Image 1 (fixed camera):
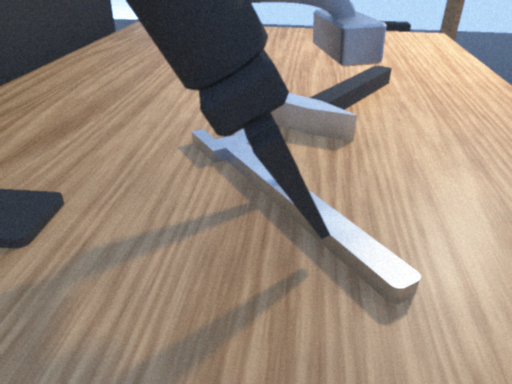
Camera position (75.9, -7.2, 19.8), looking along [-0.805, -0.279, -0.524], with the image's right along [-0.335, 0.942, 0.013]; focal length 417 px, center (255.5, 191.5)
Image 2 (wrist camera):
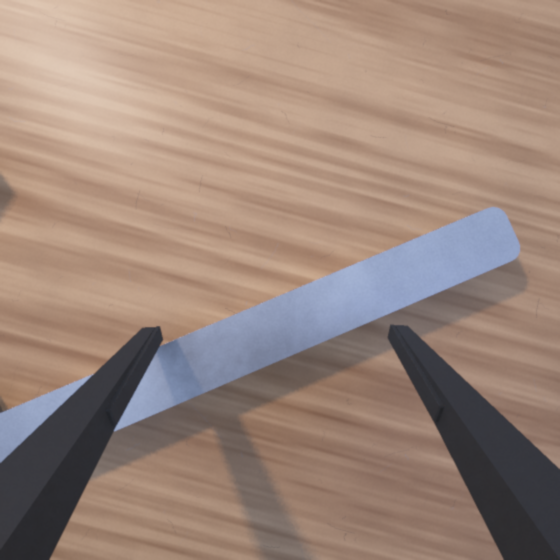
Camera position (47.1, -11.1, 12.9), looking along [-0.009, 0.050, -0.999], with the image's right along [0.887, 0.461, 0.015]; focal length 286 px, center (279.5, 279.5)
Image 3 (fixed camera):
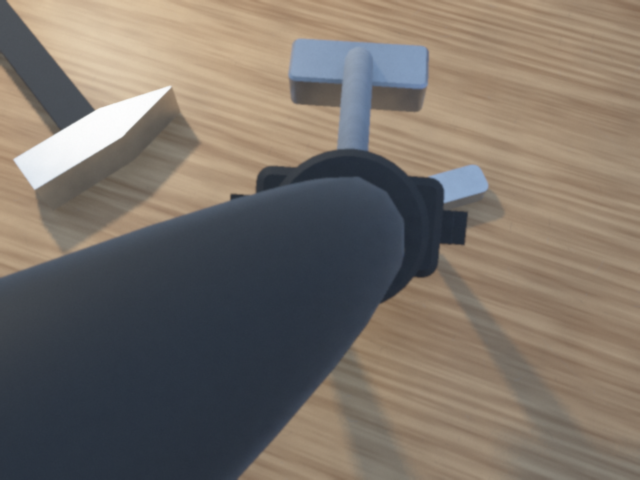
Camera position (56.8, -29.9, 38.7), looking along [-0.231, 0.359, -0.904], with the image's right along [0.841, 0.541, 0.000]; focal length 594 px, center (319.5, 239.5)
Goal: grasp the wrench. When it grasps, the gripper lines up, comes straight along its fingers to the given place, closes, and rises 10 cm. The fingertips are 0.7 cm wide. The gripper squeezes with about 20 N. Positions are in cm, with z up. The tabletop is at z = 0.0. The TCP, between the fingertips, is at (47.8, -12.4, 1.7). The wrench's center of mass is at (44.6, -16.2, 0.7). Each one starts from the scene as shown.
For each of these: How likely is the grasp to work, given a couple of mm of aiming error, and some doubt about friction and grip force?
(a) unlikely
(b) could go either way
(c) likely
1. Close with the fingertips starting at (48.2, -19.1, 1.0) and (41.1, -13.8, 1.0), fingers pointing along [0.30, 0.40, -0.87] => c
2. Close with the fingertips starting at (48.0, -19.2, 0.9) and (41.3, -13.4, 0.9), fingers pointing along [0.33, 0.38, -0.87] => c
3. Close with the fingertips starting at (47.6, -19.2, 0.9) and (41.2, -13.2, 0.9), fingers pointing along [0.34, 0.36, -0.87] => c
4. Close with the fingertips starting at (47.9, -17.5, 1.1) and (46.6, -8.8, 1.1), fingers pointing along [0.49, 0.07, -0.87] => a
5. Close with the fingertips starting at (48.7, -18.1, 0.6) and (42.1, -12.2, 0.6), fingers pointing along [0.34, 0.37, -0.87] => c
